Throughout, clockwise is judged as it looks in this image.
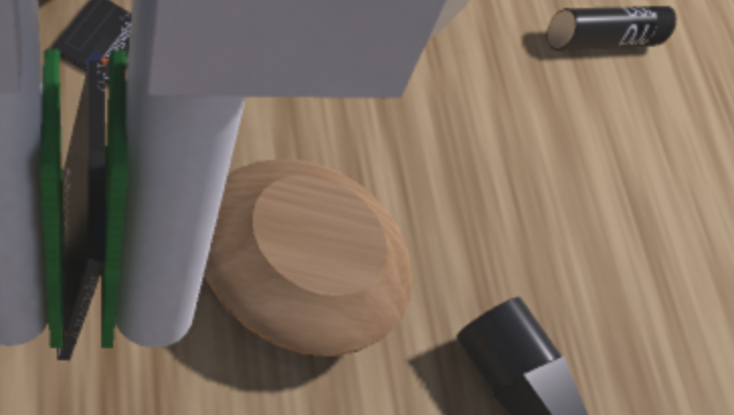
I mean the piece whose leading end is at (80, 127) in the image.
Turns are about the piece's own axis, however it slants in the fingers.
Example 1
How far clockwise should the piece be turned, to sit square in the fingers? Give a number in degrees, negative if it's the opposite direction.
-10.3
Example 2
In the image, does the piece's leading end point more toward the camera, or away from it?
away
